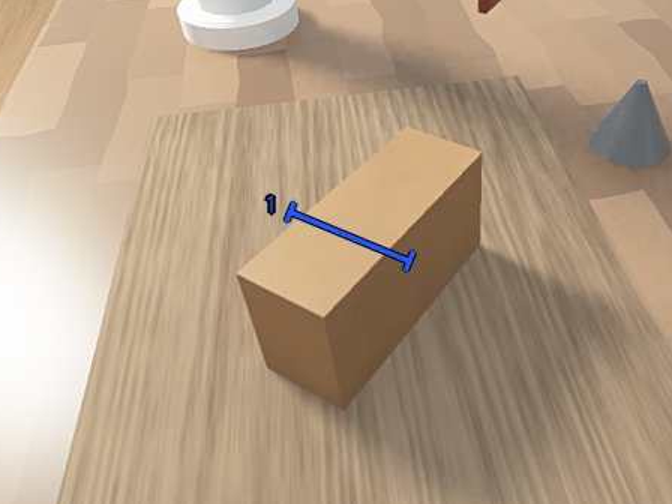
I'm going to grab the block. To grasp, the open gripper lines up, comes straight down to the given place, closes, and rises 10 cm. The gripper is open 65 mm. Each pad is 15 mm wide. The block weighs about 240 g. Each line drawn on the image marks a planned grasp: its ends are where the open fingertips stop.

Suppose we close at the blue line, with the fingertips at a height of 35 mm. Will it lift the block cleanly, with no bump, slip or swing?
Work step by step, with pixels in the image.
Open fingertips: (290, 212) and (409, 261)
Way in: a finger hits the block at (404, 231).
Answer: No.
